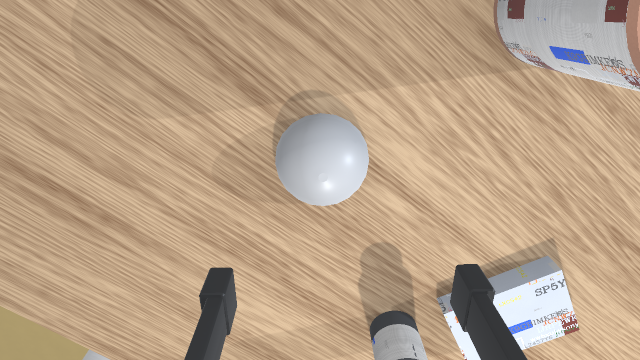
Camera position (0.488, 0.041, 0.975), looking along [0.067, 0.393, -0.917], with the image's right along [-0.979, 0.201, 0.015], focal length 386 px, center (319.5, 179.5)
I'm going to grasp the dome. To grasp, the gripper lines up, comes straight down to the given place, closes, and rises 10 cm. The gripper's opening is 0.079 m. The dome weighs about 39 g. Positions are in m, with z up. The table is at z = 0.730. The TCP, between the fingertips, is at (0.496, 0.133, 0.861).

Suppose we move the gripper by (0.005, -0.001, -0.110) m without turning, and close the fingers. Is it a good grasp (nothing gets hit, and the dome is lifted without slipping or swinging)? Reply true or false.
false

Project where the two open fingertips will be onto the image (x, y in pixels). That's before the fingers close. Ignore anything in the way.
(259, 171) and (385, 170)

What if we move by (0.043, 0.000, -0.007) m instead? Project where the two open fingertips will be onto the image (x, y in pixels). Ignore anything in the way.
(130, 295) and (334, 292)

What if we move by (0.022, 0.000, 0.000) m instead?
(177, 297) and (391, 294)

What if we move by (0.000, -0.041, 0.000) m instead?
(198, 186) and (443, 184)

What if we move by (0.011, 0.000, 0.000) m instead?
(206, 292) and (422, 289)
